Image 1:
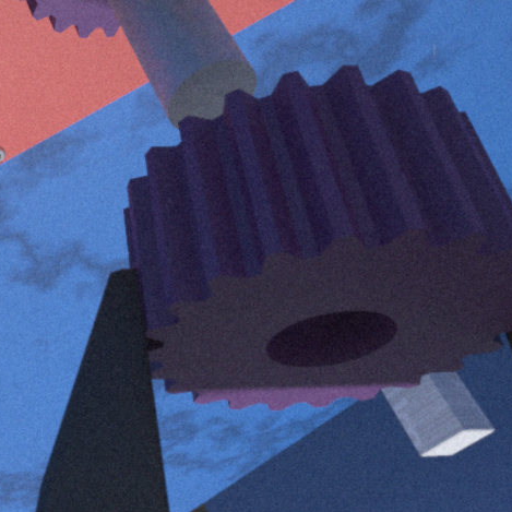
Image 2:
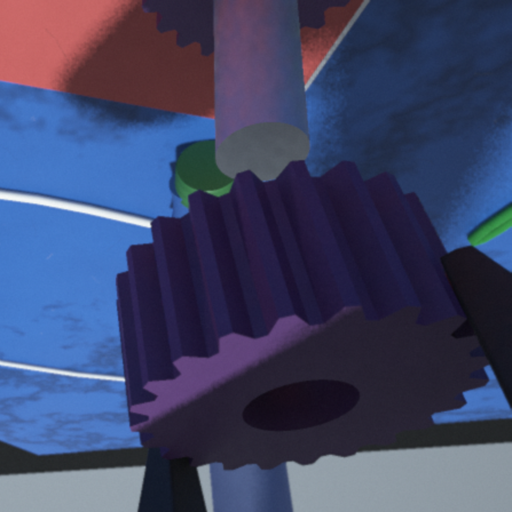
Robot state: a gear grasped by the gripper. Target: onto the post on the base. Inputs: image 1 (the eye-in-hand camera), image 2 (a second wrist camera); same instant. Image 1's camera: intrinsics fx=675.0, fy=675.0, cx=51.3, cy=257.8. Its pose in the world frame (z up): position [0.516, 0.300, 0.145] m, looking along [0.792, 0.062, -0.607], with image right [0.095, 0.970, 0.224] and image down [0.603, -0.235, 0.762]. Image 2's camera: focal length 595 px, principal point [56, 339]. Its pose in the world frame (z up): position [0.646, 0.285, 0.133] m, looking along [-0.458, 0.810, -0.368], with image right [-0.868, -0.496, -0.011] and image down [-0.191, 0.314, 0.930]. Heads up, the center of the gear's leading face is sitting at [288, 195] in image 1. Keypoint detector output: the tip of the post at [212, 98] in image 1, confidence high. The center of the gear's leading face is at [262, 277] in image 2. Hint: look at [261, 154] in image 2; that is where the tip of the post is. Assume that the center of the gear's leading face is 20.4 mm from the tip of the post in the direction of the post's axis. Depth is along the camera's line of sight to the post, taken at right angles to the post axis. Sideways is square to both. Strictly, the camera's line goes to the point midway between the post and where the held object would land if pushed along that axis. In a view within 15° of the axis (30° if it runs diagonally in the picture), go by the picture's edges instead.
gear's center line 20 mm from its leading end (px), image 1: [328, 334]
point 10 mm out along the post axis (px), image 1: [240, 146]
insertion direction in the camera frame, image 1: [-0.26, -0.80, 0.54]
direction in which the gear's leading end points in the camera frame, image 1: [-0.03, -0.83, 0.55]
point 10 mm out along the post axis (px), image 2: [264, 208]
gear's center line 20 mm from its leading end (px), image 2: [297, 401]
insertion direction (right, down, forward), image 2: [0.09, -0.92, 0.38]
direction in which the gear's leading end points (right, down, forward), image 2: [-0.03, -0.83, 0.55]
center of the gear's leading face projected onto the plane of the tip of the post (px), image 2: [257, 162]
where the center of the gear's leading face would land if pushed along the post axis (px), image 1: [224, 90]
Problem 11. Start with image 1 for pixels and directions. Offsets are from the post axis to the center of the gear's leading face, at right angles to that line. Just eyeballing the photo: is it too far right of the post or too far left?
It's too far right.
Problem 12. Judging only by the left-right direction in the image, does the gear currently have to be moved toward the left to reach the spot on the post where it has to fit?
Yes
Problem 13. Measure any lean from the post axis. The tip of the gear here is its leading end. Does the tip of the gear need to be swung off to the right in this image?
No.
